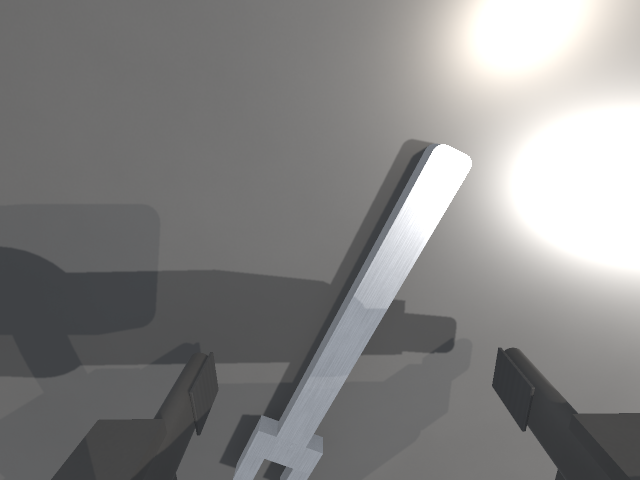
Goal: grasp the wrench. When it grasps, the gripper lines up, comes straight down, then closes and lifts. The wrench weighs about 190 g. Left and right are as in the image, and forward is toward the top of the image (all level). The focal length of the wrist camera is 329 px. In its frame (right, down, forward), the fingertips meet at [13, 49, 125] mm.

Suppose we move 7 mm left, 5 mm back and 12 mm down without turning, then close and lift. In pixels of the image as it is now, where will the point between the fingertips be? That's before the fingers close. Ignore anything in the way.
[333, 357]

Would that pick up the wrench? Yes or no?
Yes
